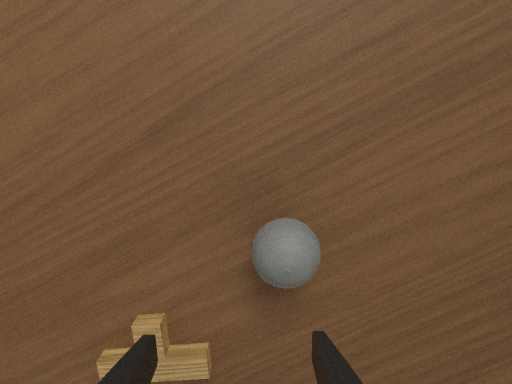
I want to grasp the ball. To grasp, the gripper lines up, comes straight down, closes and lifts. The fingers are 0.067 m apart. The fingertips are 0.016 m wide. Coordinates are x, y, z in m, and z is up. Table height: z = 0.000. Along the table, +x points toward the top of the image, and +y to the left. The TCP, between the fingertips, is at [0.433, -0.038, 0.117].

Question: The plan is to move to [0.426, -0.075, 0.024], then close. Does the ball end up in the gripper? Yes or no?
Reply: Yes
